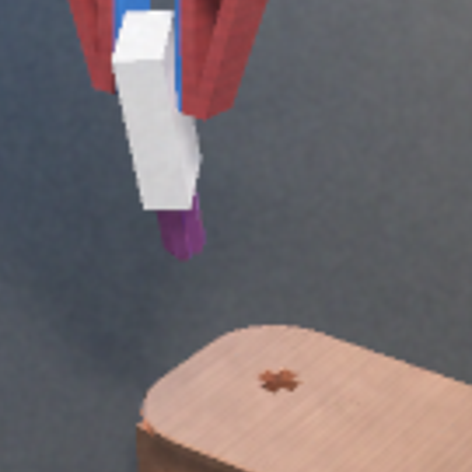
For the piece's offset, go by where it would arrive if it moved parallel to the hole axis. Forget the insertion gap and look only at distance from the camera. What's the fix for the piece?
Move it away from the camera.

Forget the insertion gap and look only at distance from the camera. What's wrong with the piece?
Too close to the camera.

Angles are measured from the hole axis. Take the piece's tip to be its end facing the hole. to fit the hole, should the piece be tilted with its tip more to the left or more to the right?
left

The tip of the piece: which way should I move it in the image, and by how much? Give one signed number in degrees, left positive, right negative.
7°

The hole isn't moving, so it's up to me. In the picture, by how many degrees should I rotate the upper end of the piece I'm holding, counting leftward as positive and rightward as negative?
-7°

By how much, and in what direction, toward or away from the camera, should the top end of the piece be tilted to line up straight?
12° away from the camera

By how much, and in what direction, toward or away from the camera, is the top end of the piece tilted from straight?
12° toward the camera

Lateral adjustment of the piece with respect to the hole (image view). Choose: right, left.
Right

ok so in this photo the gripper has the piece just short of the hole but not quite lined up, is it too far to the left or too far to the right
too far to the left

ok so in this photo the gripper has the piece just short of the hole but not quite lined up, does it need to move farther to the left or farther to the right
farther to the right
